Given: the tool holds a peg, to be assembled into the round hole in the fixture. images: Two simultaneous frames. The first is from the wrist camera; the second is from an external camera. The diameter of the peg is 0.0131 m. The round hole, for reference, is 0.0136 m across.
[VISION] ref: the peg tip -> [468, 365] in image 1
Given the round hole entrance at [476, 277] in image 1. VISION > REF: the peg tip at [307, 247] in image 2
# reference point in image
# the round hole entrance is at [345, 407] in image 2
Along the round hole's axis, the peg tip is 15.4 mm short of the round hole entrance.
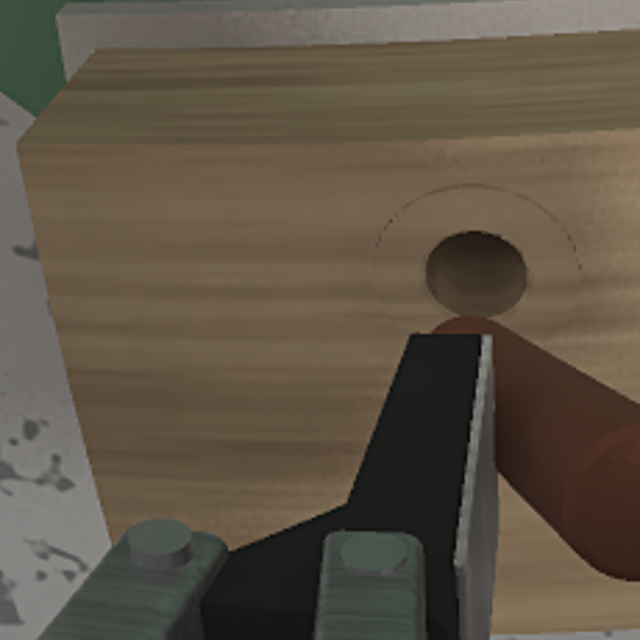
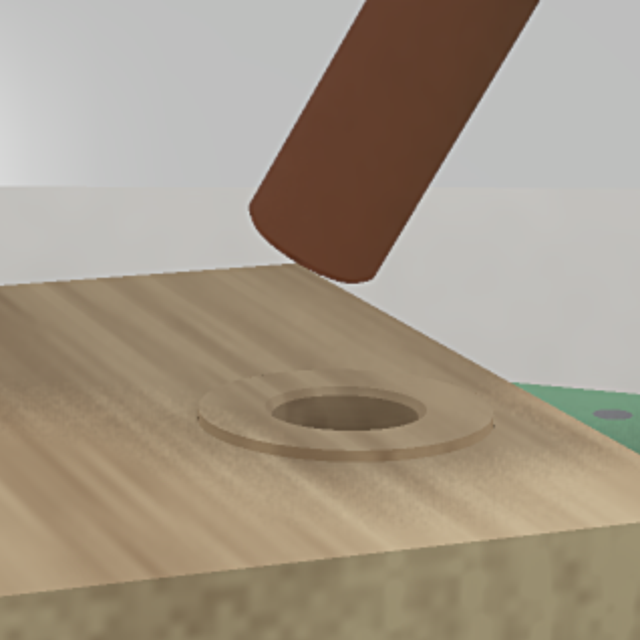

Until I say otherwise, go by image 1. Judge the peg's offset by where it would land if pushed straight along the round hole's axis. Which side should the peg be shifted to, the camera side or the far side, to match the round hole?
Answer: The camera side, 4.0 mm.

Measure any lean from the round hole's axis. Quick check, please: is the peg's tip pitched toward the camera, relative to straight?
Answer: No

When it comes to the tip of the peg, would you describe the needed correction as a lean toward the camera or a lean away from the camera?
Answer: Toward

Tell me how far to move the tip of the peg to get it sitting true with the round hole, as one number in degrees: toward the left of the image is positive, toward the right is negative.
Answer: -11.2°

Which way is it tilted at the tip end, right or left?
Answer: left

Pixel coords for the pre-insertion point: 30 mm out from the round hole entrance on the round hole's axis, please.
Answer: [459, 405]

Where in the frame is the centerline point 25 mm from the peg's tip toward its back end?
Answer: [510, 398]

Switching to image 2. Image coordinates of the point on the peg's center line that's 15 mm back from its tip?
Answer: [390, 107]

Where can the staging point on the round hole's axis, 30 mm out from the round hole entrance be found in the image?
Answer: [353, 84]

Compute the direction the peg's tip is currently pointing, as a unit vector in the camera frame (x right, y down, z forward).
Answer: [-0.47, 0.80, 0.37]

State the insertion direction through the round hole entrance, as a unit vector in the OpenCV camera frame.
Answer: [-0.01, 0.95, 0.30]

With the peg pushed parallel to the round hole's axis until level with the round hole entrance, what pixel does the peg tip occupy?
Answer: [304, 410]

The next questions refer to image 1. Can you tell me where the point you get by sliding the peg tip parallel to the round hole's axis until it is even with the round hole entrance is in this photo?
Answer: [476, 303]

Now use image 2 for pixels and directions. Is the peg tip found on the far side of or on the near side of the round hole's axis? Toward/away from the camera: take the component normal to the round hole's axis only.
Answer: Near side

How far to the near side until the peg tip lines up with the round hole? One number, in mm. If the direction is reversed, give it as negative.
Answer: -1.3
